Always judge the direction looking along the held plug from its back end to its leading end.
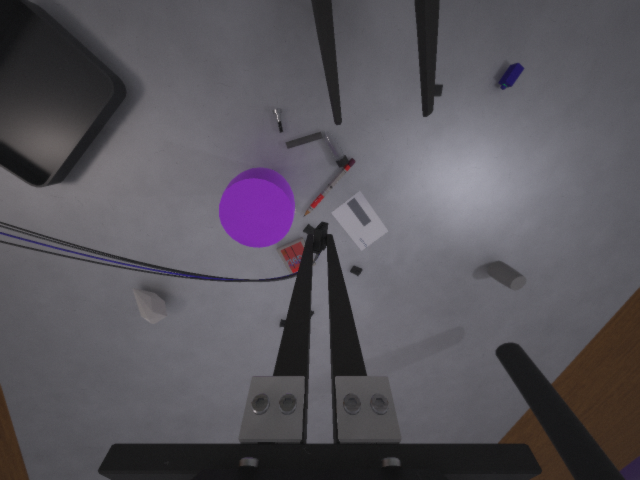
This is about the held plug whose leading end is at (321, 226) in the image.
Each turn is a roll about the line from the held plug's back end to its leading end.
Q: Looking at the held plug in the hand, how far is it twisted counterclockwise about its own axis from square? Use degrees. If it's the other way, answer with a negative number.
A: 21
